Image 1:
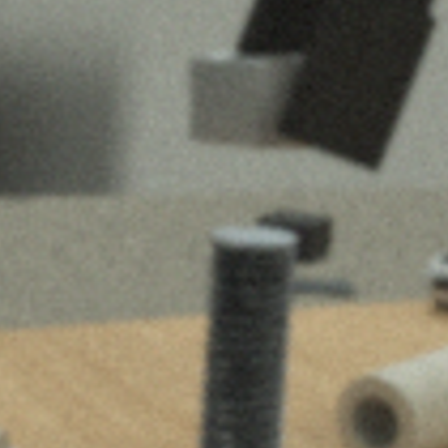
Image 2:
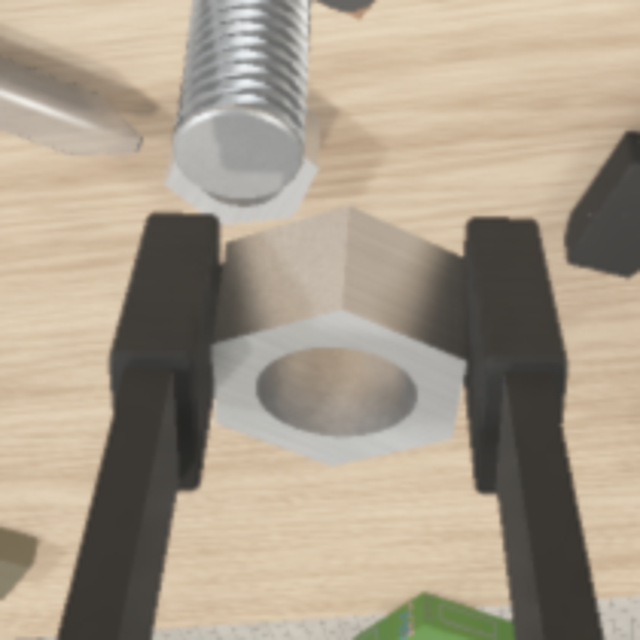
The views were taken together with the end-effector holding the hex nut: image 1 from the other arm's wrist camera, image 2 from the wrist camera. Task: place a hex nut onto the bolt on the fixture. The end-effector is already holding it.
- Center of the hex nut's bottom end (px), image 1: (276, 140)
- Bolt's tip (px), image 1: (253, 235)
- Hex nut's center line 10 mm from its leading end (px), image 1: (277, 80)
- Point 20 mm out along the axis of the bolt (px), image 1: (260, 122)
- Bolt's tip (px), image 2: (238, 157)
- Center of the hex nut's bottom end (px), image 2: (343, 289)
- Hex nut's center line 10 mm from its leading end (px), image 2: (338, 365)
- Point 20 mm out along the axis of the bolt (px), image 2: (226, 289)
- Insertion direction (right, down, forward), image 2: [0.00, -0.73, 0.68]
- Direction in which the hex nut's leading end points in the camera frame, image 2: [0.04, -0.75, 0.66]
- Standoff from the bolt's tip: 19 mm
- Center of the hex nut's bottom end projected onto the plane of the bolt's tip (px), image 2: (346, 167)
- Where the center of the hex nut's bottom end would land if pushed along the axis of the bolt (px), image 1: (269, 250)
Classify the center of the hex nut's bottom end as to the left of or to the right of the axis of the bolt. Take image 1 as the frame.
Right
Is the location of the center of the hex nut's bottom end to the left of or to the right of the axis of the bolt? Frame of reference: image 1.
Right
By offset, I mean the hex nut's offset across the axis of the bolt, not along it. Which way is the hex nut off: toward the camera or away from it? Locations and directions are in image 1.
Toward the camera, 13 mm.
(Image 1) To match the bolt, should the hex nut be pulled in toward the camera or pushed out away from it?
Pushed out
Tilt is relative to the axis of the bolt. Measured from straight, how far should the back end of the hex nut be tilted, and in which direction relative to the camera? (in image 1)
2°, toward the camera
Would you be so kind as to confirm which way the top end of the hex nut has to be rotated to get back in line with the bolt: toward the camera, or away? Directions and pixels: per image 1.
Toward
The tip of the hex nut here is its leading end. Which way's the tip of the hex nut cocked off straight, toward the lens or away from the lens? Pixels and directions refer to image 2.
Toward
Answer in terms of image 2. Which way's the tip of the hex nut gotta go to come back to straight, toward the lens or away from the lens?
Away
